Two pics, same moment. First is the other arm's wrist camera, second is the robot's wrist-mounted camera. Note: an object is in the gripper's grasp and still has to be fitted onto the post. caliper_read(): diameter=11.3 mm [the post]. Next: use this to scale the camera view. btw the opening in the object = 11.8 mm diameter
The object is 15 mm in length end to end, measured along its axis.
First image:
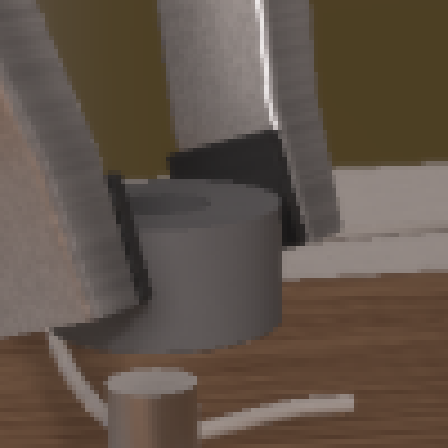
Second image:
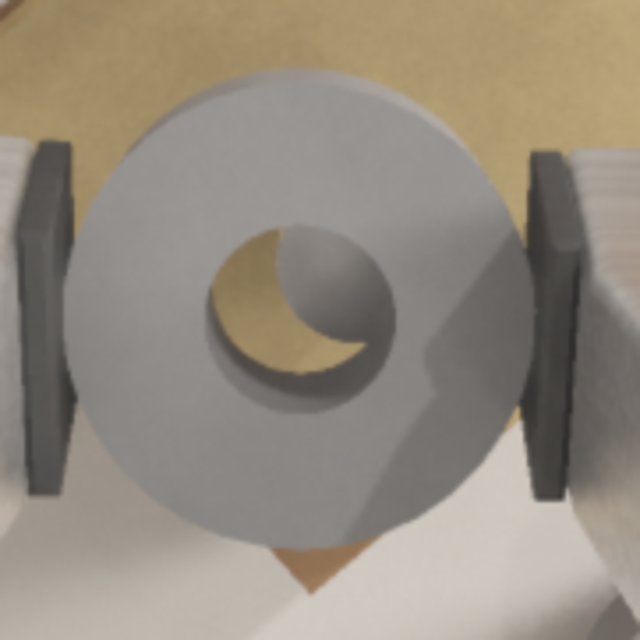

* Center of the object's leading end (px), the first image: (165, 321)
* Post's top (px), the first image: (151, 381)
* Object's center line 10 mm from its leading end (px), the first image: (163, 242)
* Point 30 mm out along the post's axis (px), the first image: (143, 140)
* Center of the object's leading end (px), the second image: (300, 286)
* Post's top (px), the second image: (357, 263)
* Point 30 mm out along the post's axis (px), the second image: (369, 332)
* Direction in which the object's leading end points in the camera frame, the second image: [-0.07, -0.20, 0.98]
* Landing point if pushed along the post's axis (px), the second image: (300, 272)
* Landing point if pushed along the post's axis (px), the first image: (167, 372)
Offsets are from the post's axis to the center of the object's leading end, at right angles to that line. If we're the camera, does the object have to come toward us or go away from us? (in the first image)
toward us
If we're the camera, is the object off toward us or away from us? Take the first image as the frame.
away from us
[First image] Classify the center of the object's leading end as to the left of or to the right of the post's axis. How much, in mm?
Right, 2.0 mm
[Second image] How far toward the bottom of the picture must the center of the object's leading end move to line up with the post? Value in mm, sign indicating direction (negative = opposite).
-0.6
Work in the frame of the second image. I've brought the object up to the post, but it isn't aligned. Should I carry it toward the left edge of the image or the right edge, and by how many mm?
The right edge, 4.0 mm
